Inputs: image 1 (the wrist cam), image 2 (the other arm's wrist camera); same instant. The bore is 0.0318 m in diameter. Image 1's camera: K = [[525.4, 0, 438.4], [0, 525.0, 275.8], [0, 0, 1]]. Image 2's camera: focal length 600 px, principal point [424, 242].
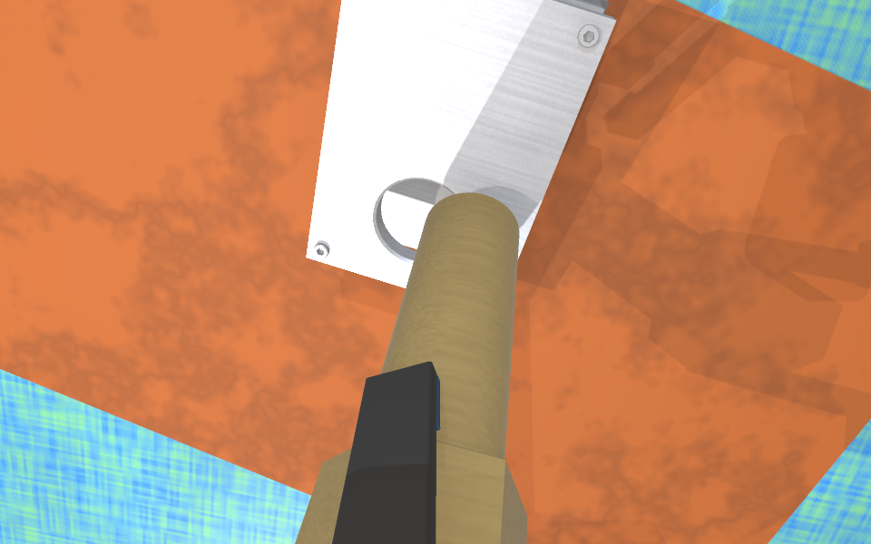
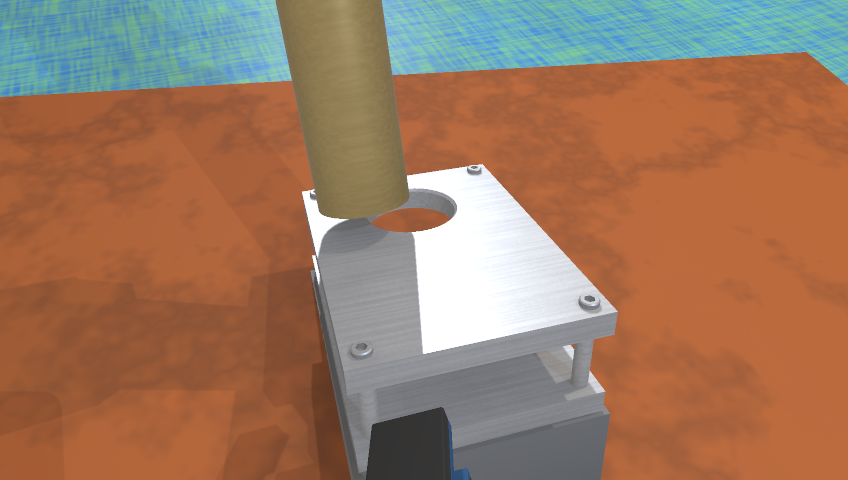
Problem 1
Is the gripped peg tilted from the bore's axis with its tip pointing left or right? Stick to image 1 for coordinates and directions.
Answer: Left
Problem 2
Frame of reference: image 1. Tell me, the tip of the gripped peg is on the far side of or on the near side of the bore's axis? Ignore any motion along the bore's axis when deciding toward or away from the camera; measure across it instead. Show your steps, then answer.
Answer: Image 1: tip at [471, 233], bore at [420, 223]
Image 2: tip at [364, 201], bore at [410, 208]
Let g be the gap along the axis, d the offset away from image 1's camera, and s the offset to the right in image 1
s ≈ 17.2 mm
In image 1 it looks -3.7 mm out along the axis: 0.48 g + 0.87 d - 0.09 s = -3.7
In image 2 it looks 3.2 mm out along the axis: 0.89 g + 0.45 d - 0.09 s = 3.2
Solving: g = 9.1 mm, d = -7.5 mm
Final answer: Near side
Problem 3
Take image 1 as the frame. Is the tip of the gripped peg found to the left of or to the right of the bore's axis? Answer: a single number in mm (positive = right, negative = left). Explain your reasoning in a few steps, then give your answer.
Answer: Tip at [471, 233], bore at [420, 223]
Gap along the axis ≈ 9.4 mm
Pushed straight in, it lands at [474, 220]
Its miss has a component of 50.4 px right
Scale that way ≈ 2.93 px/mm
Offset = 50.4 / 2.93 = 17.2 mm
Final answer: 17.2
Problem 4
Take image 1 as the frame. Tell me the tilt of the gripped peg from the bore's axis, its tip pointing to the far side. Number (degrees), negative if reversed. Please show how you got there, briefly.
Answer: If it were straight, the gripped peg would be seen about 28° from end-on
It's seen about 37° from end-on
Its rear end leans 37 - 28 = 9° to the far side, so its tip points to the near side
Final answer: -9
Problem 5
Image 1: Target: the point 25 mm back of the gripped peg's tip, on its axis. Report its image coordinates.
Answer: [462, 285]
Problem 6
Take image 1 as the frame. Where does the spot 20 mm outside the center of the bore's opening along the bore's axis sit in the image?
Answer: [408, 251]
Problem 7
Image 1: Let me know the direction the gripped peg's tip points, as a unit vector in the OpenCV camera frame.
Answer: [0.15, -0.66, 0.74]
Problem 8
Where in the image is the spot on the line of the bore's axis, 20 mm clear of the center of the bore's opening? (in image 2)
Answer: [407, 157]
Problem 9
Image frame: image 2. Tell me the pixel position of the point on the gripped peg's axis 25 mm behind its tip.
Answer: [351, 128]
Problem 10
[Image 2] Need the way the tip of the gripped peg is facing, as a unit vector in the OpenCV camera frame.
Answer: [0.12, 0.91, 0.39]
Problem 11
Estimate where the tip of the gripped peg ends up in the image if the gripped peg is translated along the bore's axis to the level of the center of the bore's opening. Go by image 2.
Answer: [366, 226]
